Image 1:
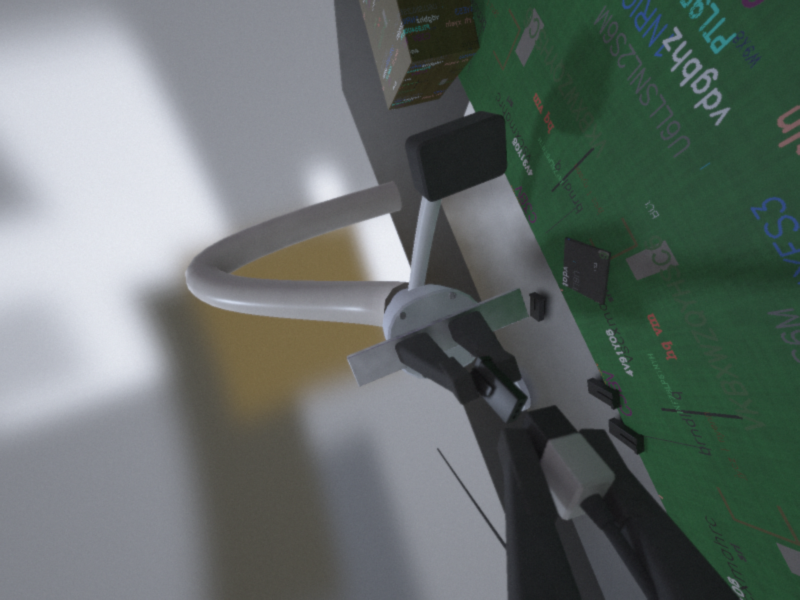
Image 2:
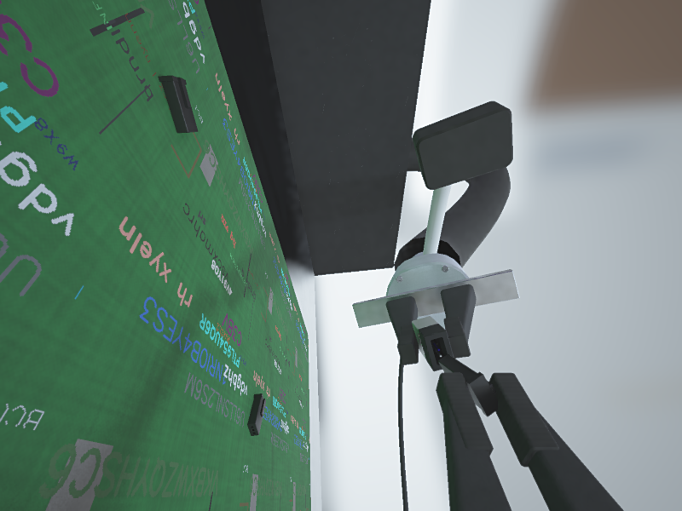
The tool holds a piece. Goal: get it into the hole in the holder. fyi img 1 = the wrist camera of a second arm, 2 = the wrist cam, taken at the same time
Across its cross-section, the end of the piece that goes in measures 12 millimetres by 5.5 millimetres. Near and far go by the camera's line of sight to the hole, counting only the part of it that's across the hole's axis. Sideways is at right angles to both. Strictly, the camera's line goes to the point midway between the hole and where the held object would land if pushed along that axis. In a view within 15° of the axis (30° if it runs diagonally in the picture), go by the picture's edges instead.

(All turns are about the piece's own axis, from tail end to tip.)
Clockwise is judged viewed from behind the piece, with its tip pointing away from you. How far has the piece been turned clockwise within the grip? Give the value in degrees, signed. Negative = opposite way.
-30
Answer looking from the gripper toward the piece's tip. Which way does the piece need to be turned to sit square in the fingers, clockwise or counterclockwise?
Clockwise
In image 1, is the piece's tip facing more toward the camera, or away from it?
Toward
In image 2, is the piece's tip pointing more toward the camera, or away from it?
Away
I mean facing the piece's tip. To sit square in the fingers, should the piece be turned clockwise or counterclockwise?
Counterclockwise
